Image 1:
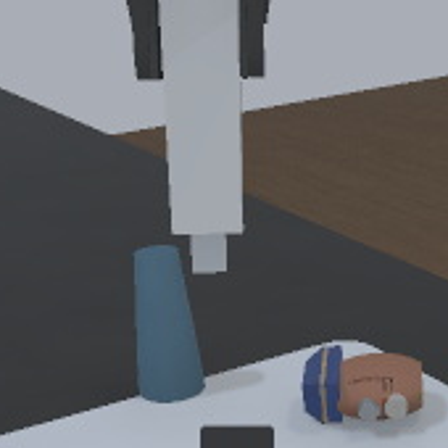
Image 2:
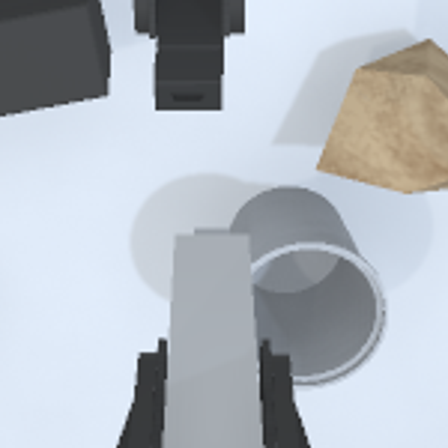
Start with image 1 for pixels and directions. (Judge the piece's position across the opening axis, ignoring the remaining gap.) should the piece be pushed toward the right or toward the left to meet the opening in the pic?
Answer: toward the right
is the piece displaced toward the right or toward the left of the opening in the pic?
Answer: toward the left
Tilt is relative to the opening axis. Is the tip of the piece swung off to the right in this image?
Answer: Yes.
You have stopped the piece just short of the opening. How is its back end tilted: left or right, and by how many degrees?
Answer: Left, 2°
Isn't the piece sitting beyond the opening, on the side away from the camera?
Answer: Yes
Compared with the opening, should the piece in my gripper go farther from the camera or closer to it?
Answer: It should go closer to the camera.
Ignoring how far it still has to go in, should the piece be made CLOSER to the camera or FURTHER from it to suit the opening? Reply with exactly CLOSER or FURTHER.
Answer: CLOSER
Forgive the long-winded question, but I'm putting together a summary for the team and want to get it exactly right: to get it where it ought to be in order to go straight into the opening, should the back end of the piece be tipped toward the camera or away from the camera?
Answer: Away
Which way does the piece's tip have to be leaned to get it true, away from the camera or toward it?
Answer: Toward
